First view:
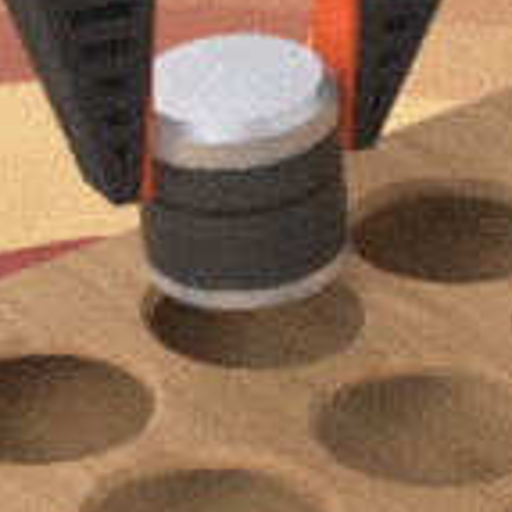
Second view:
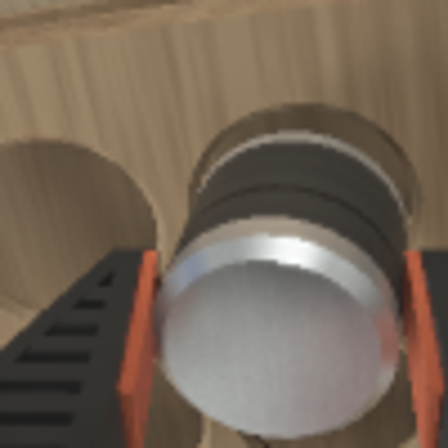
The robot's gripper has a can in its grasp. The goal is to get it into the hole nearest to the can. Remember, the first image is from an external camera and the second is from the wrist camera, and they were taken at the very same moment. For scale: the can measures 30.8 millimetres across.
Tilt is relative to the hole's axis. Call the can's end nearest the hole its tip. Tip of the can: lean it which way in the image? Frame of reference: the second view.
Left
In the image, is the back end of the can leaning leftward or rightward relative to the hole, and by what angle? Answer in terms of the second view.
Leftward, 5°
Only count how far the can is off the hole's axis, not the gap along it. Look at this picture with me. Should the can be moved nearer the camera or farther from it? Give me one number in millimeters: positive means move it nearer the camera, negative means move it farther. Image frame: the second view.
-1.9 mm
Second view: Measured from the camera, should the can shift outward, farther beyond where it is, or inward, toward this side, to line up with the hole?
Outward
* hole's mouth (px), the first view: [257, 308]
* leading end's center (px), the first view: [249, 263]
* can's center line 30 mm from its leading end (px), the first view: [231, 87]
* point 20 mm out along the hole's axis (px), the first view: [257, 190]
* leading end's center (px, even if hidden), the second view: [301, 221]
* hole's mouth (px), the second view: [304, 209]
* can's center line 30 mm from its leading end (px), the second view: [273, 345]
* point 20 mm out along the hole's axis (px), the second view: [301, 283]
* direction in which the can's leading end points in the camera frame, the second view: [0.13, -0.58, 0.81]
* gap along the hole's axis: 6.9 mm
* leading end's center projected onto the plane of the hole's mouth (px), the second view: [302, 198]
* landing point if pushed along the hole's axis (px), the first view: [249, 303]
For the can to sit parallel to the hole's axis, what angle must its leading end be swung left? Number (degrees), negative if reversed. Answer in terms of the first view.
5
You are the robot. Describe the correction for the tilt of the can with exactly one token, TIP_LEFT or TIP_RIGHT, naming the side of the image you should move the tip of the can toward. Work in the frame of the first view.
TIP_LEFT
